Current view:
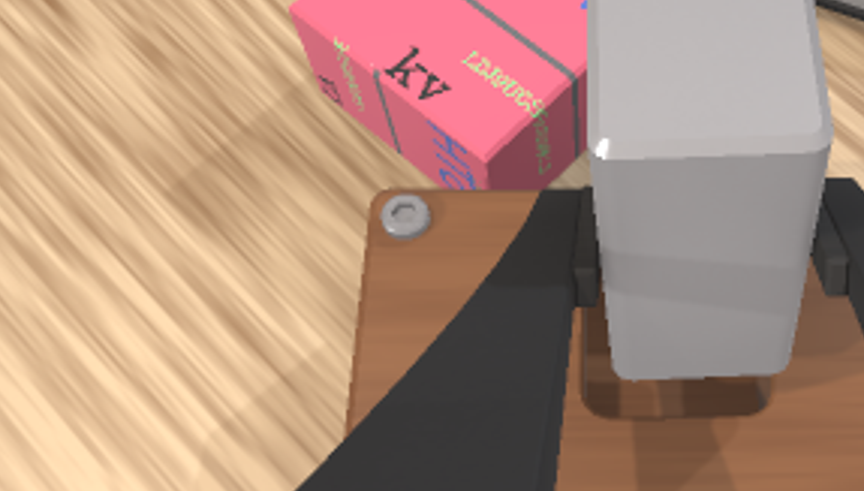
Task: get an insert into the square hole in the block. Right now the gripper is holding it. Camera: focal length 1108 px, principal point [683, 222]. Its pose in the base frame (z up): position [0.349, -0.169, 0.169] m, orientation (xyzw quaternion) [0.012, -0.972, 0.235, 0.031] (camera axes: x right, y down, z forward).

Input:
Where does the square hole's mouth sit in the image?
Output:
[676, 326]
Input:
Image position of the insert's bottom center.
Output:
[697, 302]
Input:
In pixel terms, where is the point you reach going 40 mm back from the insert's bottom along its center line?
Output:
[703, 114]
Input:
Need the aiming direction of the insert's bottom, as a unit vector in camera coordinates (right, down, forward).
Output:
[0.00, 0.54, 0.84]
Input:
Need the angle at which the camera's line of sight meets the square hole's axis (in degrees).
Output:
22°
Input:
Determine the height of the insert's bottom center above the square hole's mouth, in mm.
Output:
4.3 mm
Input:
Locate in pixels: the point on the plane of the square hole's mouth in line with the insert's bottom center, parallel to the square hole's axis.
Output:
[694, 315]
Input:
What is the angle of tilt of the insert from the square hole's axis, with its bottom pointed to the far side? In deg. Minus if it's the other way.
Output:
-5
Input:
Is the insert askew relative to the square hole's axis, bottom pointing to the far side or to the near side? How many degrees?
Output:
near side, 5°
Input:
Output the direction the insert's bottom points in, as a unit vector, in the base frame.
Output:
[-0.06, 0.10, -0.99]
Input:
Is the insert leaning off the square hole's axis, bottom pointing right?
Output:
yes
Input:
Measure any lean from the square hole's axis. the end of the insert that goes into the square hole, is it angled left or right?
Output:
right
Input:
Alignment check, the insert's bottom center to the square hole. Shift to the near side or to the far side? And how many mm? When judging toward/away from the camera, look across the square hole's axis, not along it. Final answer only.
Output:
near side, 2.0 mm
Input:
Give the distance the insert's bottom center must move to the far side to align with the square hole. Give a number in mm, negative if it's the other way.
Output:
-2.0
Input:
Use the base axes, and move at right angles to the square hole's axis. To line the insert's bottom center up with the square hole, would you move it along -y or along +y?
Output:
+y
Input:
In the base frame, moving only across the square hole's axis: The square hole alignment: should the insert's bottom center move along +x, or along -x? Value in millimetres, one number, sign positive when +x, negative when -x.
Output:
2.5
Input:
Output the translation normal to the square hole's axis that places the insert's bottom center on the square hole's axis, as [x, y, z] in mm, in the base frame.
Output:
[2.5, 1.7, 0.0]
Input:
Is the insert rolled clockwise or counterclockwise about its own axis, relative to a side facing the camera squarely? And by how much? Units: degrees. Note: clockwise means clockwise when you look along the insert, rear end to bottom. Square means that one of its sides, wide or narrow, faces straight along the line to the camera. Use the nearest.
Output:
counterclockwise, 5°
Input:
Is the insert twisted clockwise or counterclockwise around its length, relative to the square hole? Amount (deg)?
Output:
counterclockwise, 1°
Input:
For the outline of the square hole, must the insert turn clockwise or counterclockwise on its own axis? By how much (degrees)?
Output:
clockwise, 1°
